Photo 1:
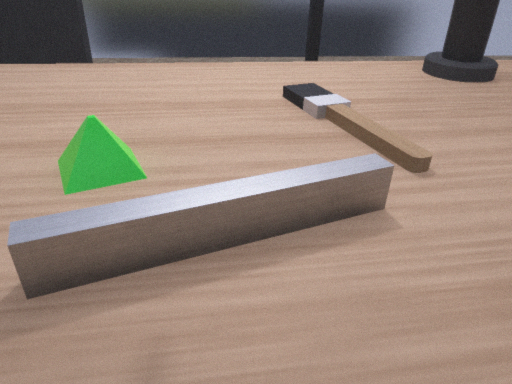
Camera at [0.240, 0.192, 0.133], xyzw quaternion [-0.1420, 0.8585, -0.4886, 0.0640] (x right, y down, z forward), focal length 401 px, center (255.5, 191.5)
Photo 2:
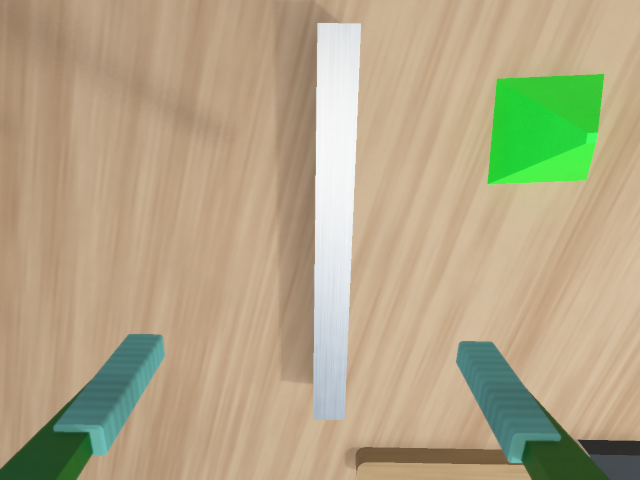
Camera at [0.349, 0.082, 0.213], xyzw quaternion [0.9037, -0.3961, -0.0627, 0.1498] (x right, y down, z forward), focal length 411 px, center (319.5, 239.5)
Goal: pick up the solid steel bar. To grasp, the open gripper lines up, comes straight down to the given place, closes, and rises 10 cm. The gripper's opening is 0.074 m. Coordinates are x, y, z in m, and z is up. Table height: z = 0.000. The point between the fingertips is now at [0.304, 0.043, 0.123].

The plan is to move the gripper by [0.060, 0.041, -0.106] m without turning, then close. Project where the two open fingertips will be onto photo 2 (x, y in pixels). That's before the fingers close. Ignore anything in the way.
[252, 68] and [420, 73]

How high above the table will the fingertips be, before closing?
0.017 m

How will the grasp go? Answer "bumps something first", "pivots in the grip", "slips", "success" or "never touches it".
pivots in the grip

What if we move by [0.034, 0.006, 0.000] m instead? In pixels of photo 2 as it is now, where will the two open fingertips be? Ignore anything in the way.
[230, 233] and [550, 241]

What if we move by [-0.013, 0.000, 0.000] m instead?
[137, 377] and [421, 383]

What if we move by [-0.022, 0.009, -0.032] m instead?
[138, 319] and [360, 323]
